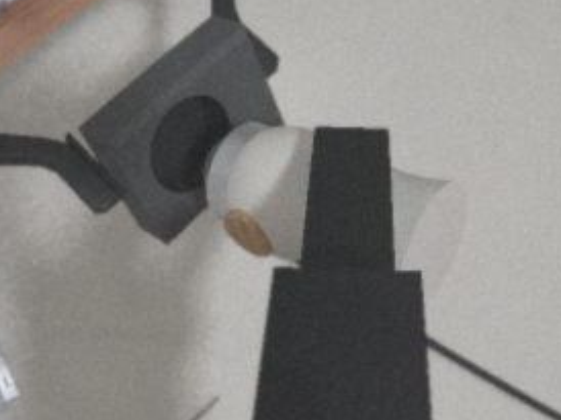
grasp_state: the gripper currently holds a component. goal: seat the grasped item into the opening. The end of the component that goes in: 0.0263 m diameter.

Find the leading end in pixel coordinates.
(220, 163)
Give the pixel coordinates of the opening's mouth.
(192, 144)
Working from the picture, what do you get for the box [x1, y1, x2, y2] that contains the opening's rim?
[150, 95, 231, 192]
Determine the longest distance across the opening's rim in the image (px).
102 px
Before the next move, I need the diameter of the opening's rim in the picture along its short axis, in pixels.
75 px
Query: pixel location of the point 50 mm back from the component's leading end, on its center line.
(386, 229)
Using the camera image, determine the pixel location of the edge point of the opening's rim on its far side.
(224, 160)
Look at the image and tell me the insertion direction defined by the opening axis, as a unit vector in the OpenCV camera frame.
[-0.72, -0.35, 0.60]
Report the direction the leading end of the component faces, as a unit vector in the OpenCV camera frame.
[-0.83, -0.33, 0.45]
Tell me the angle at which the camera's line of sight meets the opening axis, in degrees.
43°
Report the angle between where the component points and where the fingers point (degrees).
58°
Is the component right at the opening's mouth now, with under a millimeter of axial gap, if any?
No
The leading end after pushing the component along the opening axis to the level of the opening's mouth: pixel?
(194, 151)
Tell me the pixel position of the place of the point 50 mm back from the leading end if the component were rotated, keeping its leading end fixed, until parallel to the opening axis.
(364, 234)
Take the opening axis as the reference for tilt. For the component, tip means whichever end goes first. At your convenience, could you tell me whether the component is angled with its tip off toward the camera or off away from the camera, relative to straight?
Toward
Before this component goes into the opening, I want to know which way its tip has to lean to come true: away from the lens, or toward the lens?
Away from the lens
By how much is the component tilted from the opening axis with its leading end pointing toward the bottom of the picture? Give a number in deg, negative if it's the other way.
4
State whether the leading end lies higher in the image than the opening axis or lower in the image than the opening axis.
Lower
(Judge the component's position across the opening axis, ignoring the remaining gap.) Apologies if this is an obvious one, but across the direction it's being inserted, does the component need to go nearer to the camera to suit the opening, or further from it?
nearer
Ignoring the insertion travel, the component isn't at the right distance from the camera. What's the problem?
It's too far from the camera.
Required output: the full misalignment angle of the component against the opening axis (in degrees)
10°
